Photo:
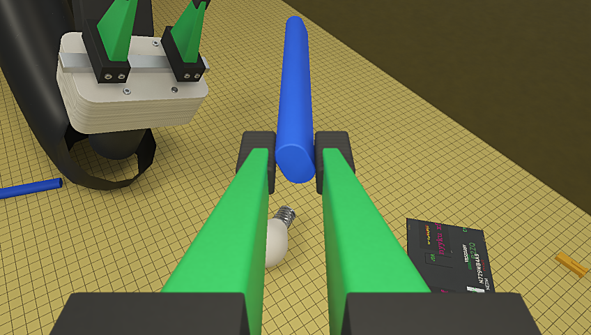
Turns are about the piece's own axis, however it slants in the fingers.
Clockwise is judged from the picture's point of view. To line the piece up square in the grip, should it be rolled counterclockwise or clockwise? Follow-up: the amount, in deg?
24° clockwise
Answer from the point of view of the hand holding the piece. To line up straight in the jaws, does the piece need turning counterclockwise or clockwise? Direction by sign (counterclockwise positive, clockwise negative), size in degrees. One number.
-24
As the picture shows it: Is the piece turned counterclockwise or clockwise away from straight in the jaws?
Counterclockwise
